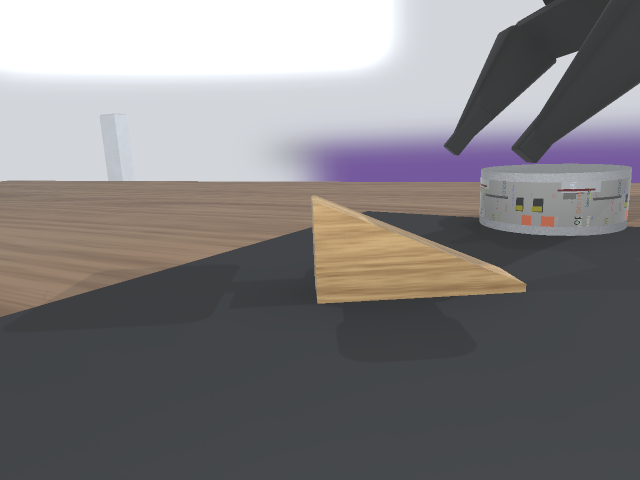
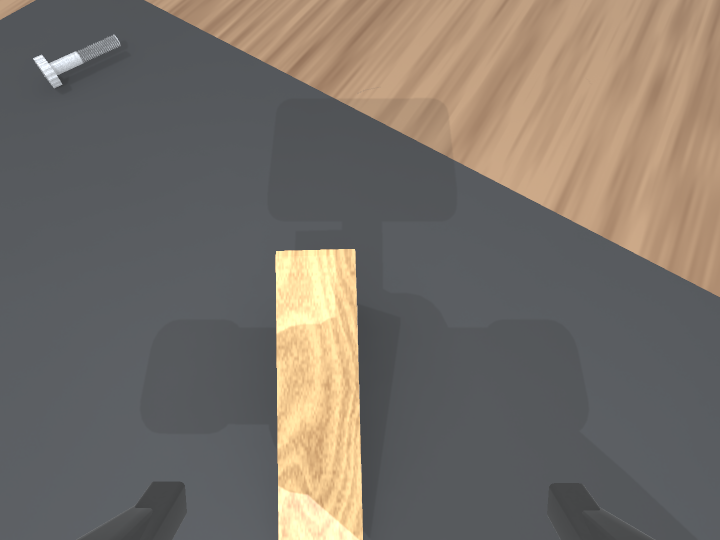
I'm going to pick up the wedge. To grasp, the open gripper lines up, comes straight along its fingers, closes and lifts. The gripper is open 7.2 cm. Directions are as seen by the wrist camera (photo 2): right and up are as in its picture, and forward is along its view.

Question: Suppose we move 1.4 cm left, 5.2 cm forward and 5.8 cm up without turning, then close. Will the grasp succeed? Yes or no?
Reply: No

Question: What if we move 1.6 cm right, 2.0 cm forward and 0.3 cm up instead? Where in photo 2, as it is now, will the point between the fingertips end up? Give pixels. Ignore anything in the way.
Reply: [430, 445]
